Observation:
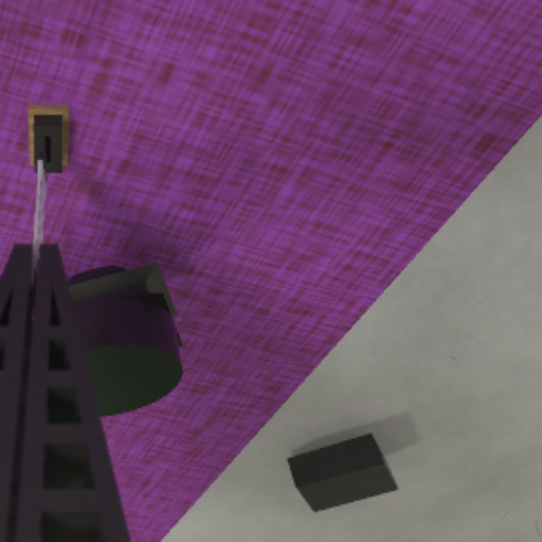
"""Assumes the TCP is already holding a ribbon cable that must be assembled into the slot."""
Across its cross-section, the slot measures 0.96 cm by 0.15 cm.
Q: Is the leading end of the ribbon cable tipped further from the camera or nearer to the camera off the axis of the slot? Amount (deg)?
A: Nearer, 0.9°

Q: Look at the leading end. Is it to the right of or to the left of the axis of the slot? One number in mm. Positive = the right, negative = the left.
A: -1.3

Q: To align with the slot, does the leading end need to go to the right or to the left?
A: Right

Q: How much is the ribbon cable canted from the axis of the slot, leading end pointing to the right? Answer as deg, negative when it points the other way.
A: 0.0

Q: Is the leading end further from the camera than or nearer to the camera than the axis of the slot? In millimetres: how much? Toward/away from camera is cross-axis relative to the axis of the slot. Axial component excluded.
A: Nearer, 0.9 mm

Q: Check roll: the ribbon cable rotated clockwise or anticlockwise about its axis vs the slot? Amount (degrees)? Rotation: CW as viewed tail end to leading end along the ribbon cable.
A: Anticlockwise, 6.5°

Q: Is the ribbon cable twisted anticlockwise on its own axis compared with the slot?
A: Yes

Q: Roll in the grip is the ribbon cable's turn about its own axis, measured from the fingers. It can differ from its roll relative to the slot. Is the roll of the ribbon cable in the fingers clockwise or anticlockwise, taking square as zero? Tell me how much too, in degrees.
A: Anticlockwise, 5.8°
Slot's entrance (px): (48, 150)
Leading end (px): (42, 165)
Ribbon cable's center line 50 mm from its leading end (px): (35, 289)
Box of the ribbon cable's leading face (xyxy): [38, 151, 46, 178]
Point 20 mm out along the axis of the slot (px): (46, 188)
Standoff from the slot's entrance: 9.7 mm
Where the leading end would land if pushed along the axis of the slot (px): (43, 147)
